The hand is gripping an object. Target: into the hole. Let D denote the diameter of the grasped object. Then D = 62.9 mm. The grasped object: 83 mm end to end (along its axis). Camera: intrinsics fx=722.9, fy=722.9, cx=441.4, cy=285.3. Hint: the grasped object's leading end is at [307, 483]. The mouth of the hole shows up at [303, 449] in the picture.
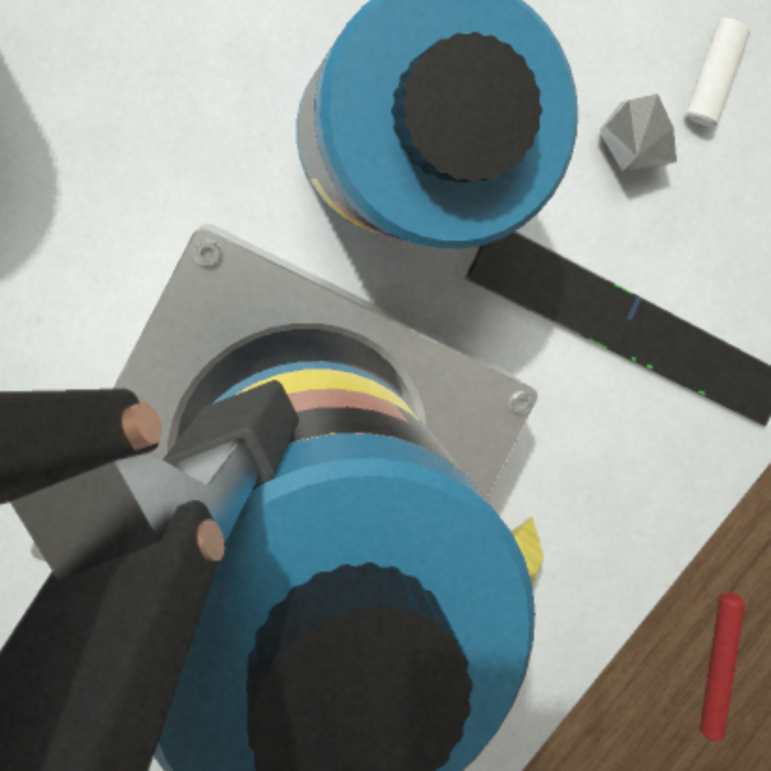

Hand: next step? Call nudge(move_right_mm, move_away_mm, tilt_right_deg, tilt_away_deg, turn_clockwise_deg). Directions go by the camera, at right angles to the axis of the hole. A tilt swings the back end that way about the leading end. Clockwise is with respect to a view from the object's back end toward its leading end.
nudge(1.1, 0.1, 0, 0, 0)
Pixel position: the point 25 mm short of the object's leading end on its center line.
[319, 528]
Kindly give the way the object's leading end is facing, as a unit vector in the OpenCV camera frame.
[-0.27, -0.12, 0.95]
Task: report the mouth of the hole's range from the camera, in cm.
21.2 cm
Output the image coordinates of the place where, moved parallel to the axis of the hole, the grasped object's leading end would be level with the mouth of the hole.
[299, 450]
